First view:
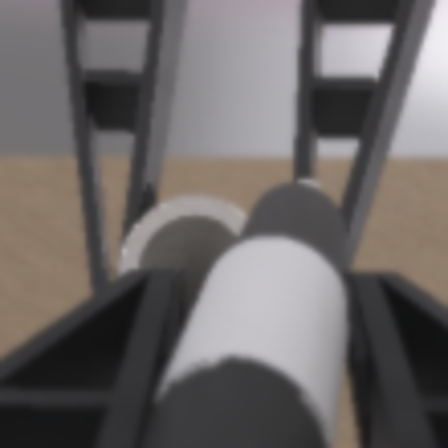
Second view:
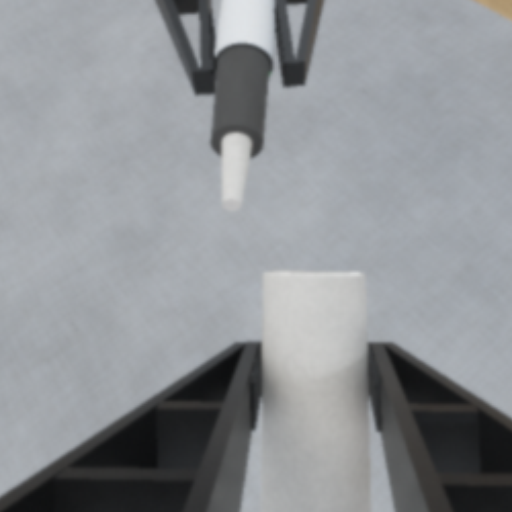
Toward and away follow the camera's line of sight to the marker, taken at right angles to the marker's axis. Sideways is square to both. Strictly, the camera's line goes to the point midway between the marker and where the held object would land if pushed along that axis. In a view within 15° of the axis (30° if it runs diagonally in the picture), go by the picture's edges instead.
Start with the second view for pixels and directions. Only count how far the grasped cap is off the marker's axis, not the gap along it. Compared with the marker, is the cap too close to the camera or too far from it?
Too far
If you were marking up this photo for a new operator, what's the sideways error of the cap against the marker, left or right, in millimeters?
Right, 11 mm
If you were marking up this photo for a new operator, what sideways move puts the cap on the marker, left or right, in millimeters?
Left, 11 mm
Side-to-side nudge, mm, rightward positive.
-11 mm
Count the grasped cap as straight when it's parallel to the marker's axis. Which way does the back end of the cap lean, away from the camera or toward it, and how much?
Away from the camera, 33 degrees.
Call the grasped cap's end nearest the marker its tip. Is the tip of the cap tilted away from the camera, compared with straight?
No
